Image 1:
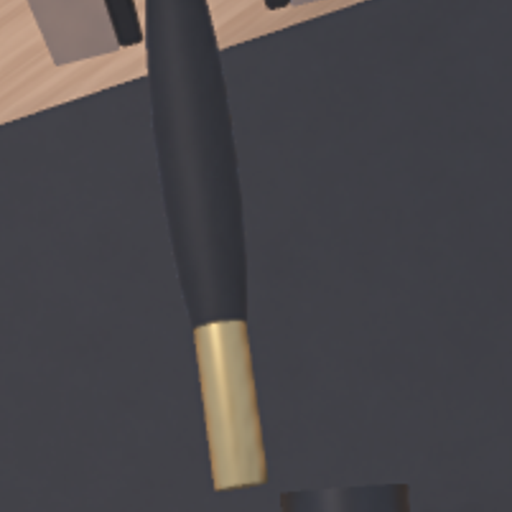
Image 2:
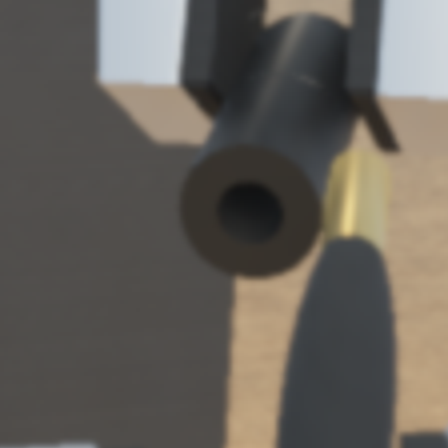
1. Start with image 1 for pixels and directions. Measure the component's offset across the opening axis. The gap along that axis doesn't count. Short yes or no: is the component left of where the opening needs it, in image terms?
Yes
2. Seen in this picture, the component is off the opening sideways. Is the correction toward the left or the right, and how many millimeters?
Toward the right, 8 mm
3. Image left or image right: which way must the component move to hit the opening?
Image right
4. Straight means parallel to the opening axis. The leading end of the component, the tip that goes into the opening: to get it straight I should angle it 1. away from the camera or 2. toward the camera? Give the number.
1
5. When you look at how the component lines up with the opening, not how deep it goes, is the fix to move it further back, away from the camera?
Yes
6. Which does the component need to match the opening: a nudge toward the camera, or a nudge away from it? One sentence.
It needs a nudge away from the camera.
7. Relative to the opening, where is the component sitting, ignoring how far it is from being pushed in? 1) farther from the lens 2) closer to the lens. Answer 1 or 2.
2
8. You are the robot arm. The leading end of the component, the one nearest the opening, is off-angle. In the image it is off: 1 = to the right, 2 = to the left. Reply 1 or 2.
1
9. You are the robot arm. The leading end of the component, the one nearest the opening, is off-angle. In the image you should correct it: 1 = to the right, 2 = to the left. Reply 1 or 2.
2
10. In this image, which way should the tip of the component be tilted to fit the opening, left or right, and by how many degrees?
Left, 5 degrees
